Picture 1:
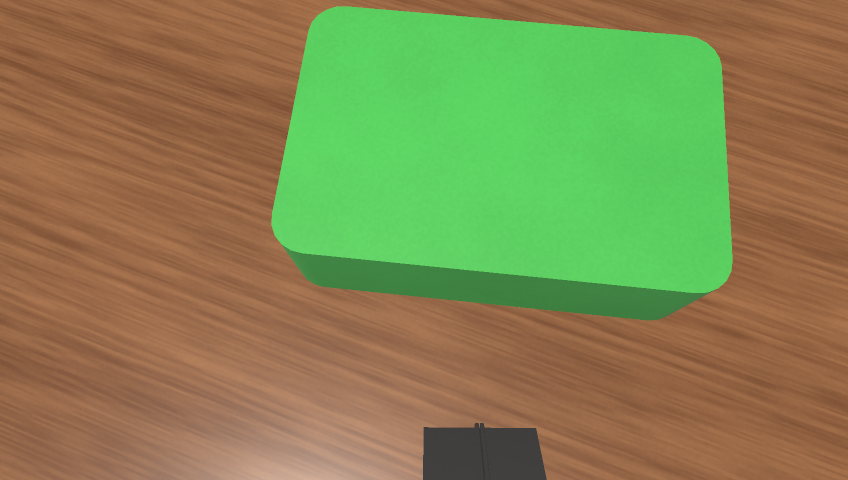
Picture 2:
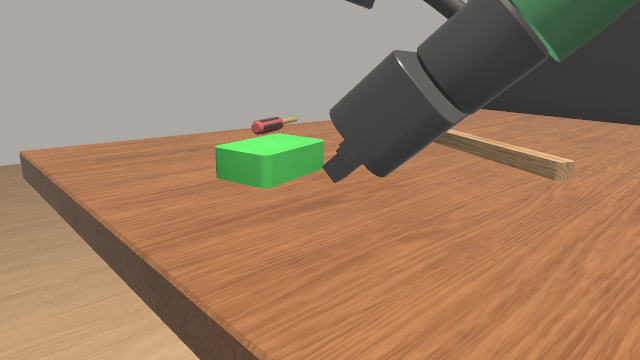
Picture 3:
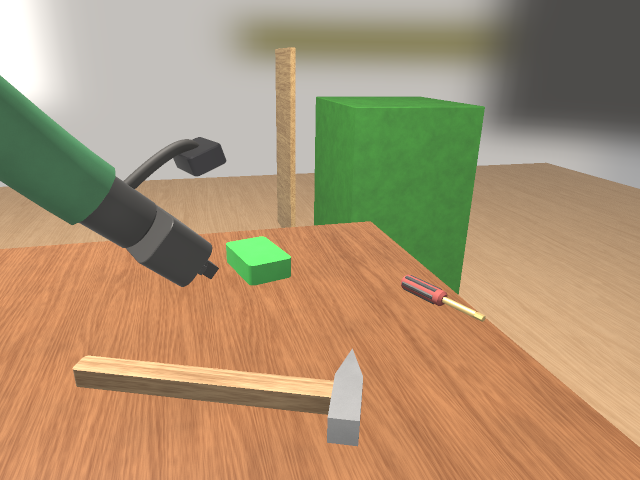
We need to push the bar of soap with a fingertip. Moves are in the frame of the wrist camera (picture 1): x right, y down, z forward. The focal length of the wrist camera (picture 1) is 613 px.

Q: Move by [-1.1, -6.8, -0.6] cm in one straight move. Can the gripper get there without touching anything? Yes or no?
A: No
